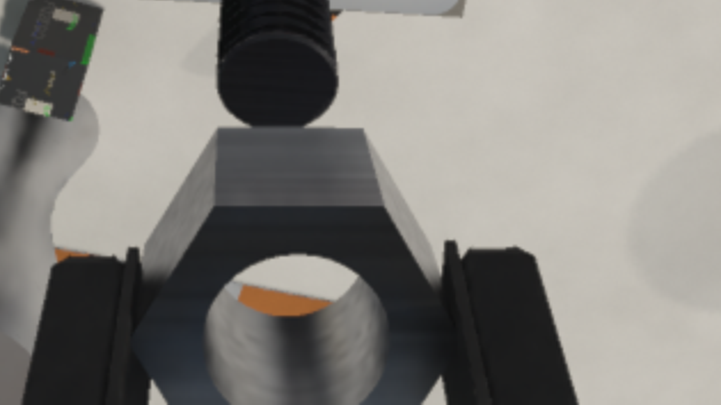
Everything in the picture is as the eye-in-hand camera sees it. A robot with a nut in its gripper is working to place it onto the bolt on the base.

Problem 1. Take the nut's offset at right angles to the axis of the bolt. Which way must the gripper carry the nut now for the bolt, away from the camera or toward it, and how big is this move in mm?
Toward the camera, 2.3 mm.
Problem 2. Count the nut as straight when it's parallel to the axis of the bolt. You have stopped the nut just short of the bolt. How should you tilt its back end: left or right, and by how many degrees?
Left, 2°
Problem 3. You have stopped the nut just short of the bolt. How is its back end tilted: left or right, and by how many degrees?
Right, 2°
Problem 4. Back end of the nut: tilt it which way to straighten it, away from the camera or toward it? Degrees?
Away from the camera, 15°
